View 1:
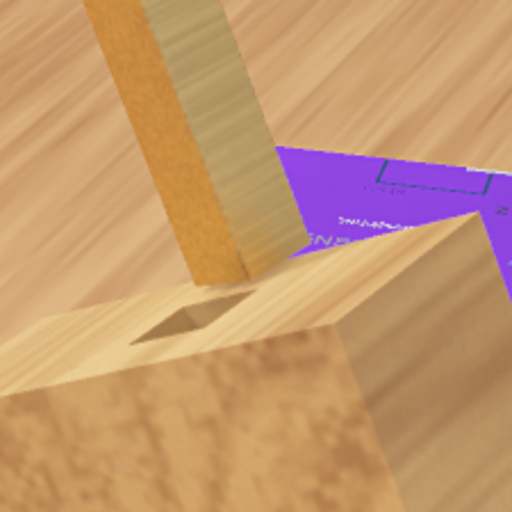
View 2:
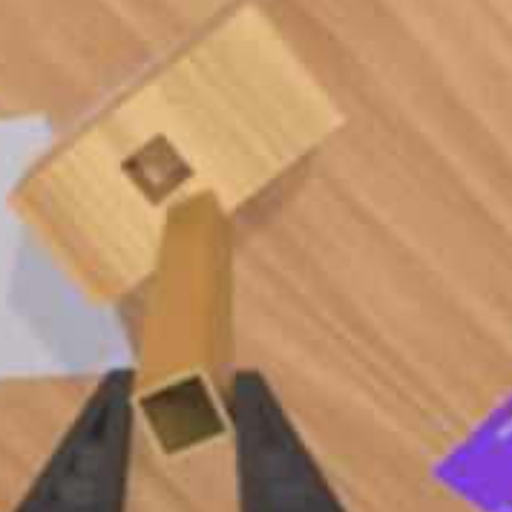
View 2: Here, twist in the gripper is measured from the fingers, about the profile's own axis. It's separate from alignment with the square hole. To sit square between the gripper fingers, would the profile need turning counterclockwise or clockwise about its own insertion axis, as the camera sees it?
Clockwise

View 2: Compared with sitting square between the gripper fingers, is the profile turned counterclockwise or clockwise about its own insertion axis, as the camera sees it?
Counterclockwise

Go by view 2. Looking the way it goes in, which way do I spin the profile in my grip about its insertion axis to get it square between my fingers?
Clockwise

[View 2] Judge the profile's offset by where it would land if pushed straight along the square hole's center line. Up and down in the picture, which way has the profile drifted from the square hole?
Down

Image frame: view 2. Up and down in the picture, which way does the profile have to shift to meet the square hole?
Up

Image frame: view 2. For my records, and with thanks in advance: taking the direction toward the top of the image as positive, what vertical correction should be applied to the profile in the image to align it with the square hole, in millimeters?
+10 mm

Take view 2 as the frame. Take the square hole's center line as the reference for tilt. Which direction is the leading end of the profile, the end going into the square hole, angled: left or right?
right

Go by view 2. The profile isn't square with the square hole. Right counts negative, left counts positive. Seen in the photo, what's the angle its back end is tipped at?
2°

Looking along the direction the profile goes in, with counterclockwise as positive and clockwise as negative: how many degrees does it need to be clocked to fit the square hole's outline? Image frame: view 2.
13°

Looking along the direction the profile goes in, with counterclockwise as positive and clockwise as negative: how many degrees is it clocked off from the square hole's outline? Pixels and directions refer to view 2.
-13°

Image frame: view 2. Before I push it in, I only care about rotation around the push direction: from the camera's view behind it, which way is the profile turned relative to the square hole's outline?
Clockwise

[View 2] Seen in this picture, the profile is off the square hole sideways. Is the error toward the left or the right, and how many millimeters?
Toward the right, 9 mm
